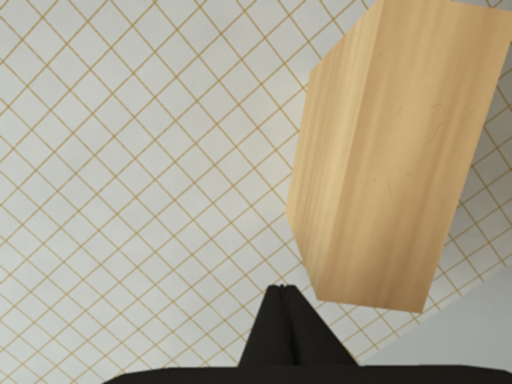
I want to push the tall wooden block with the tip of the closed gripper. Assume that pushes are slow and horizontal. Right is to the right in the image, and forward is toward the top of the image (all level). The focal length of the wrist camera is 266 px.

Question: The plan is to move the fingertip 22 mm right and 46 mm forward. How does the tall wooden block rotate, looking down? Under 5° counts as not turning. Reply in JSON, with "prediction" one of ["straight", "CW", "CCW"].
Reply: {"prediction": "CCW"}

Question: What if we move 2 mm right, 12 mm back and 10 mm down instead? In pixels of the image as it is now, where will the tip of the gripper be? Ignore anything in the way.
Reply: (282, 303)

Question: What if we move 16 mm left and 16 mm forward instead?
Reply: (248, 265)

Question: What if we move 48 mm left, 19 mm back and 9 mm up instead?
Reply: (181, 343)

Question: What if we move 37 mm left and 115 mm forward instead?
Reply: (194, 37)
